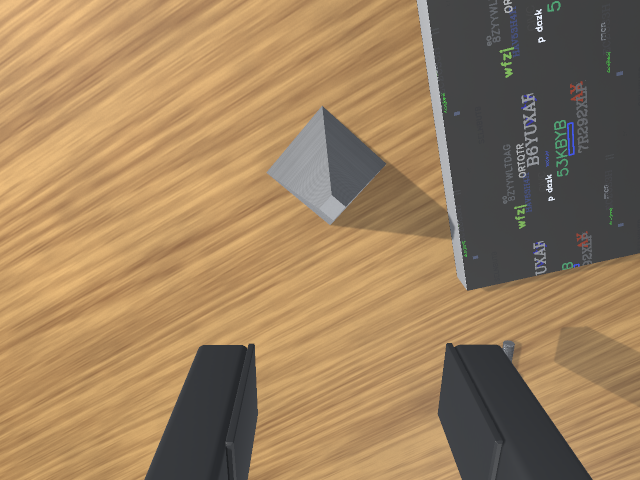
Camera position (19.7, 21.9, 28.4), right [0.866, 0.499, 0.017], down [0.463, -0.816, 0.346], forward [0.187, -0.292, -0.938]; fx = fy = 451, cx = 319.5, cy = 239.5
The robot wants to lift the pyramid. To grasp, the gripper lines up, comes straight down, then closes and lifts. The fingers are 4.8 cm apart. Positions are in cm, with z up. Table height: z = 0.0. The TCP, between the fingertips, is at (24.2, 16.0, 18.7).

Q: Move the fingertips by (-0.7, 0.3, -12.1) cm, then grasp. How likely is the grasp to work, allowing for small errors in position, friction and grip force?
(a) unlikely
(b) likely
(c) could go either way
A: c

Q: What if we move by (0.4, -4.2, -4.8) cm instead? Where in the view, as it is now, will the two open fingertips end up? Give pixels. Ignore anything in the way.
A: (231, 382) and (355, 382)

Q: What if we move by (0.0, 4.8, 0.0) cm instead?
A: (354, 224) and (563, 225)

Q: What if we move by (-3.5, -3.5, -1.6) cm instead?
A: (104, 383) and (265, 382)
